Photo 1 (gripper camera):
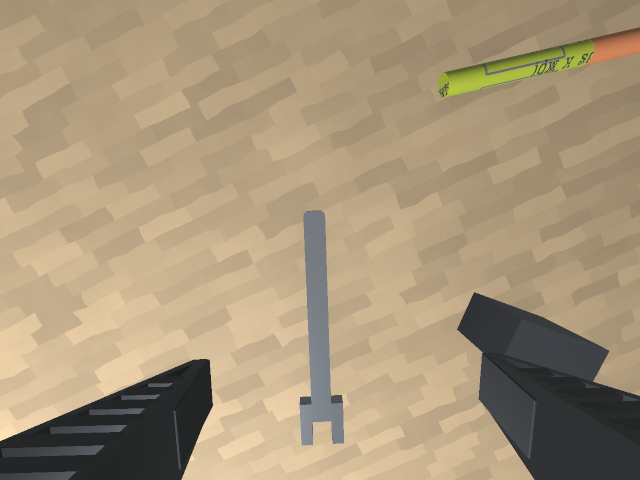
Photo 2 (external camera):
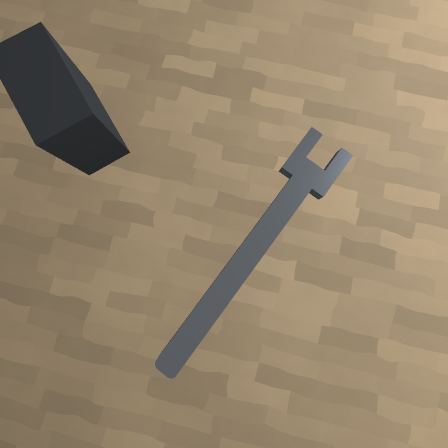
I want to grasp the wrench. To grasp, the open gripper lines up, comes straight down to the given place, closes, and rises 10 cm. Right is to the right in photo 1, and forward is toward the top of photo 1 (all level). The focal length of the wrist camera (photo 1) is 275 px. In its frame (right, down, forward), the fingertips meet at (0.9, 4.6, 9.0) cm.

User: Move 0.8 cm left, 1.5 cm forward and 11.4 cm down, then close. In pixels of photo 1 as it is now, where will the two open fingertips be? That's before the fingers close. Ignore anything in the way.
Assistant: (256, 260) and (377, 259)

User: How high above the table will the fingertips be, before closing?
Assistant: 1.7 cm

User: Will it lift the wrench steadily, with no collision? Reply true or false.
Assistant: false

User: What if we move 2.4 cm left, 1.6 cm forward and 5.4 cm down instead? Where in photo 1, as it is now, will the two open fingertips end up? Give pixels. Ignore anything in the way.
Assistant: (201, 285) and (373, 282)
